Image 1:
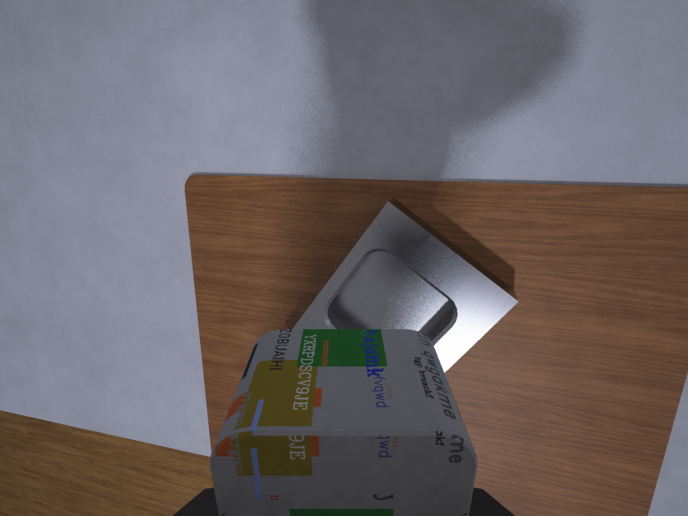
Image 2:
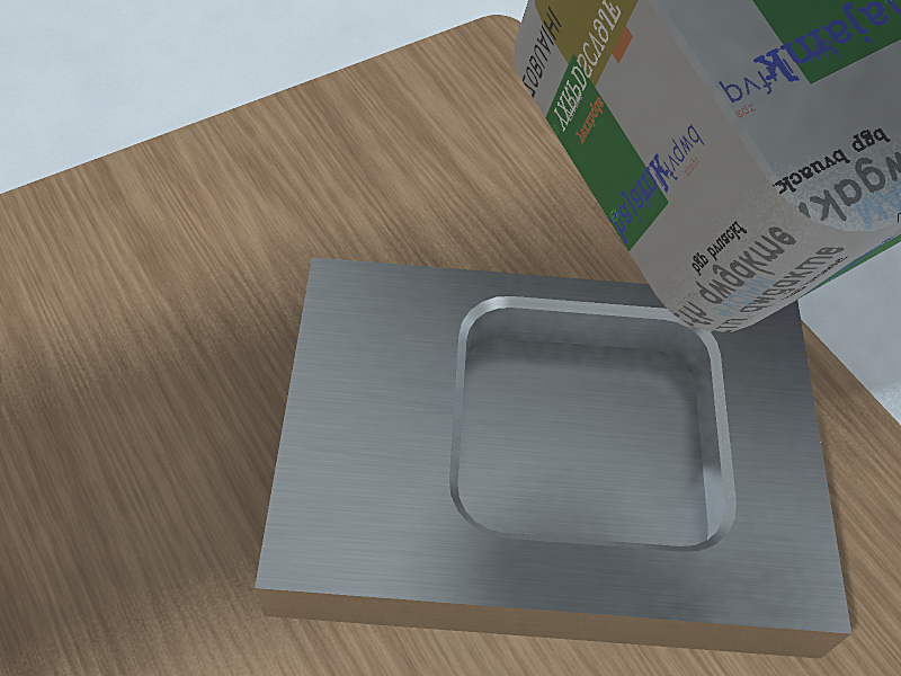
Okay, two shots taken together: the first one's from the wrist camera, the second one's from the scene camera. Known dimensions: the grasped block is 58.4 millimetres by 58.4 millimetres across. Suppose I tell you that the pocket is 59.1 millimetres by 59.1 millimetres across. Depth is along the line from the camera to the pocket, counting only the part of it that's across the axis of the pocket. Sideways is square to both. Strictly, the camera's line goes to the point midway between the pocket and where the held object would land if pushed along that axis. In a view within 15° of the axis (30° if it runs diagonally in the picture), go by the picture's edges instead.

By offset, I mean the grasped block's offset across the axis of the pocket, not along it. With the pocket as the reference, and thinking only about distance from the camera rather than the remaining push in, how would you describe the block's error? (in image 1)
Closer to the camera than the target

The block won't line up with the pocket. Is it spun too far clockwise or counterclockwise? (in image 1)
It's spun 34° too far counterclockwise.

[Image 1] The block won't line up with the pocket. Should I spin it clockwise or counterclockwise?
Spin it 34° clockwise.

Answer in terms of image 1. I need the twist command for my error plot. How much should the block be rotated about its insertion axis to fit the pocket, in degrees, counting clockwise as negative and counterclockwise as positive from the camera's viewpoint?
-34°

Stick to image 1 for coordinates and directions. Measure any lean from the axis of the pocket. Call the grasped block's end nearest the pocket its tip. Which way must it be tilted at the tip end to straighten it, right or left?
right
